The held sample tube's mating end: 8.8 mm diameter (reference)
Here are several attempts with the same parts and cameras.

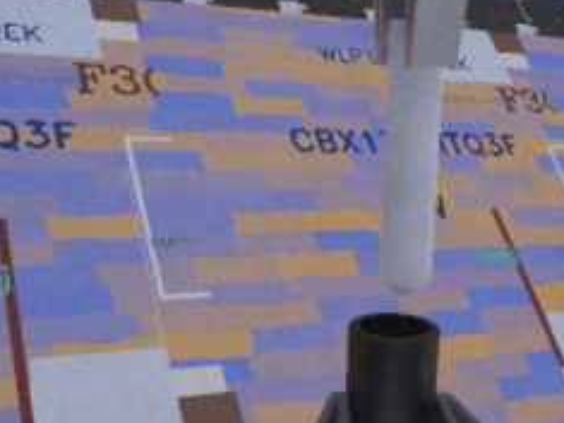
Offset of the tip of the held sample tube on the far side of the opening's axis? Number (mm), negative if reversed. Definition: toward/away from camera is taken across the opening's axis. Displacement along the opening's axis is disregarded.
0.7
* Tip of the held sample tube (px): (404, 292)
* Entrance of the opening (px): (393, 325)
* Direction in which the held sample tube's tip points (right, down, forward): [-0.01, 0.95, 0.30]

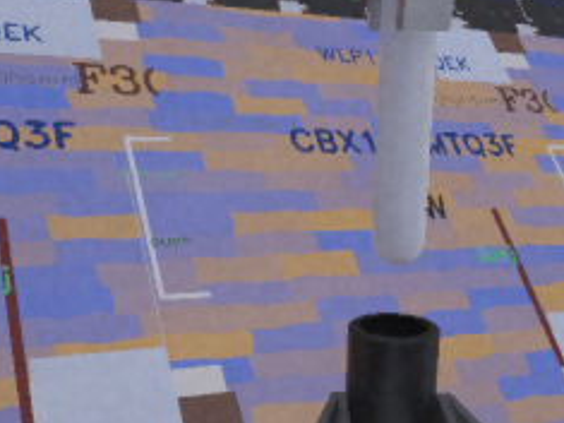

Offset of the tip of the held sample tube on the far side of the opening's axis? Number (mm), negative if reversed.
0.0
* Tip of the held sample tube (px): (396, 263)
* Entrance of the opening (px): (393, 325)
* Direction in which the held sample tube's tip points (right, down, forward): [-0.01, 0.95, 0.30]

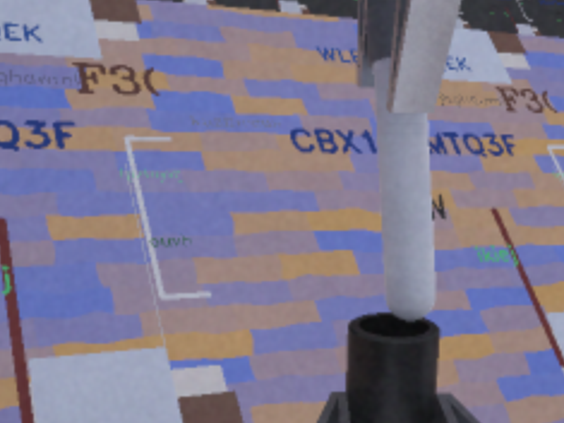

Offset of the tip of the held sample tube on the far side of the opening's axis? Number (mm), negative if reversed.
0.9
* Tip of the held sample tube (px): (411, 320)
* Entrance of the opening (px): (393, 325)
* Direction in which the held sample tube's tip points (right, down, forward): [0.06, 1.00, 0.05]

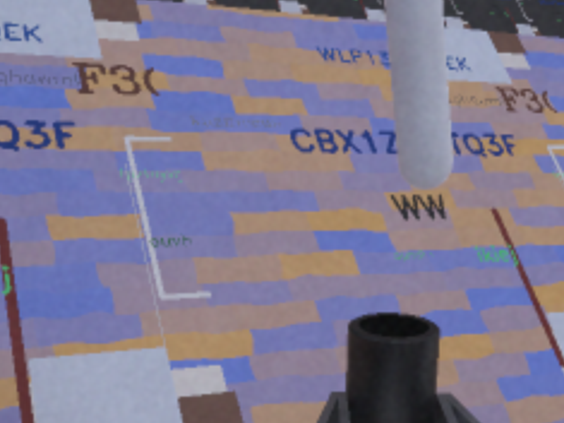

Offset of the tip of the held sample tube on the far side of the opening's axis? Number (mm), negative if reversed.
-2.0
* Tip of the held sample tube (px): (427, 188)
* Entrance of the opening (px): (393, 325)
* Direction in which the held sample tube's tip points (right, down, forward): [0.11, 0.96, 0.24]

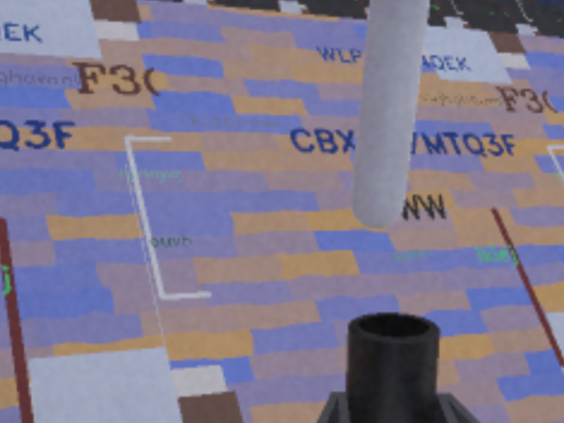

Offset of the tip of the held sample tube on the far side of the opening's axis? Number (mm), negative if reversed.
-1.8
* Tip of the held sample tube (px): (374, 226)
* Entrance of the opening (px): (393, 325)
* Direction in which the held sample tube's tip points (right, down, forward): [-0.07, 0.89, 0.44]

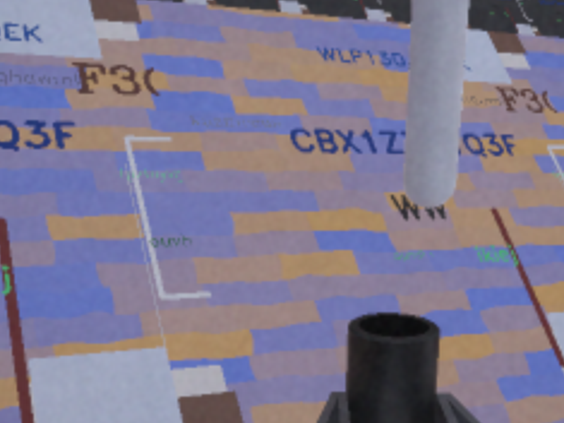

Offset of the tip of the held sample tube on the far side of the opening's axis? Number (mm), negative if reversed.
2.1
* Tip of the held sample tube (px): (427, 207)
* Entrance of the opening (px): (393, 325)
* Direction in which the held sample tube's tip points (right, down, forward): [-0.01, 0.95, 0.30]

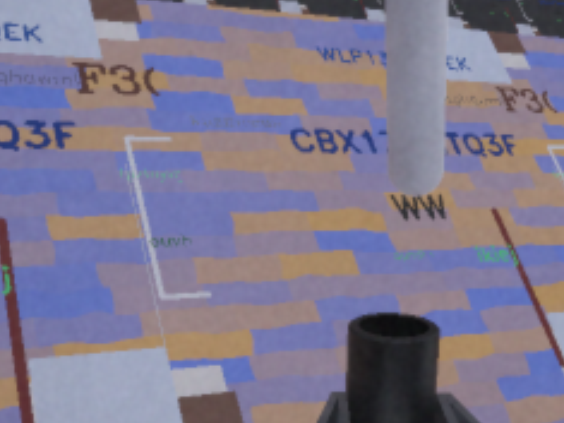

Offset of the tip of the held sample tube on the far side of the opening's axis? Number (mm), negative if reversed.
-5.1
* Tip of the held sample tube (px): (415, 194)
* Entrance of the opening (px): (393, 325)
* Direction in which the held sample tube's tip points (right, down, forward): [0.07, 0.86, 0.50]

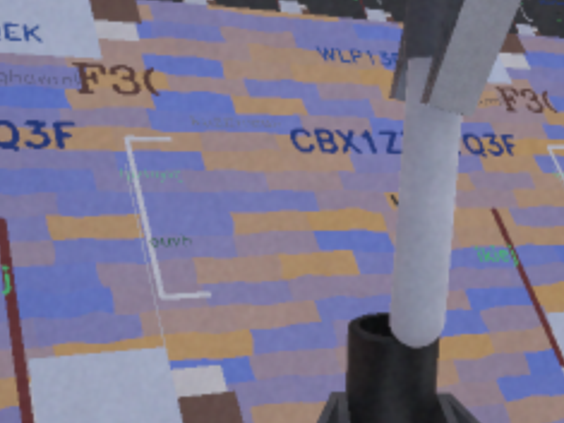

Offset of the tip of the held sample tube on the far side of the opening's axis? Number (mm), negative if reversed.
-10.7
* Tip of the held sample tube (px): (415, 346)
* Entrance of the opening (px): (393, 325)
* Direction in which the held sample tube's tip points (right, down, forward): [-0.06, 0.99, 0.15]
